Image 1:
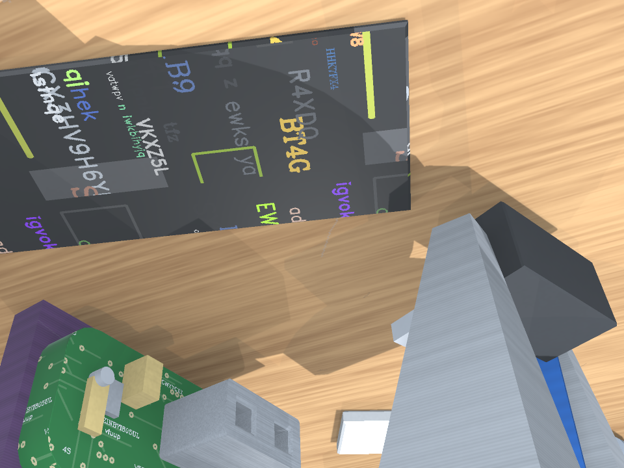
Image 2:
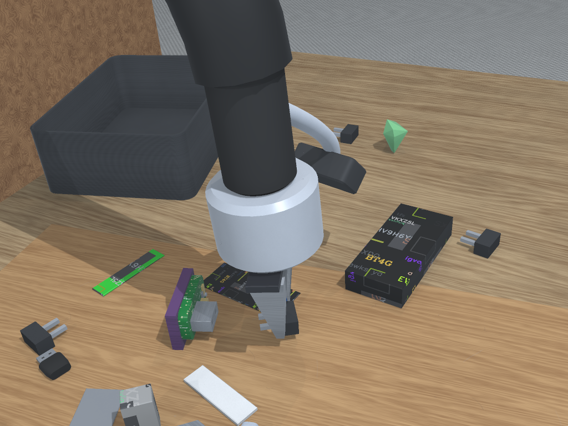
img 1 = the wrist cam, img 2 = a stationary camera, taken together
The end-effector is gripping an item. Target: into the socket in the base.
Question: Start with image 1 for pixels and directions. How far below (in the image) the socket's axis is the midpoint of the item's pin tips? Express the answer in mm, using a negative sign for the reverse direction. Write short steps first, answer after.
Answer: Tip at [422, 347], socket at [265, 426]
Gap along the axis ≈ 35.5 mm
Pushed straight in, it lands at [265, 405]
Its miss has a component of 19.7 px toward the top of the picture
Scale that way ≈ 5.17 px/mm
Offset = 19.7 / 5.17 = 3.8 mm
=> -3.8

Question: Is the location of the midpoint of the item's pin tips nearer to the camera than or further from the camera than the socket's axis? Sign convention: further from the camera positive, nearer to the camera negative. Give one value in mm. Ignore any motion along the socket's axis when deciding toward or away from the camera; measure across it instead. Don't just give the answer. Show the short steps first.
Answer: Image 1: tip at [422, 347], socket at [265, 426]
Image 2: tip at [259, 322], socket at [214, 316]
Let g be the gap along the axis, d the offset away from image 1's camera, and s the offset downward in image 1
s ≈ -3.8 mm
In image 1 it looks 30.9 mm out along the axis: 0.83 g + 0.55 d + 0.01 s = 30.9
In image 2 it looks 3.3 mm across the axis (down is positive): 0.97 d - 0.25 s = 3.3
Solving: g = 35.7 mm, d = 2.4 mm
=> 2.4

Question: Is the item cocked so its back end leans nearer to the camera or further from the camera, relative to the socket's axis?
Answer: Nearer

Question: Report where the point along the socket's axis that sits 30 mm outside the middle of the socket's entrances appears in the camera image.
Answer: [399, 378]

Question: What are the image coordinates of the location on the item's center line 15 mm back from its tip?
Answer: [488, 307]

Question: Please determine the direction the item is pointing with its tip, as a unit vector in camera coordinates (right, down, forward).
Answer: [-0.65, 0.53, 0.55]

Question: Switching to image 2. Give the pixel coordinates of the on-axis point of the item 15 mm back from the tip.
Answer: [278, 319]

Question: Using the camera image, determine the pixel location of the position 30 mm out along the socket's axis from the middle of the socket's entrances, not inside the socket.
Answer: [251, 317]

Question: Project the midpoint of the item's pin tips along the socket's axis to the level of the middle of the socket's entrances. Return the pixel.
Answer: [215, 320]
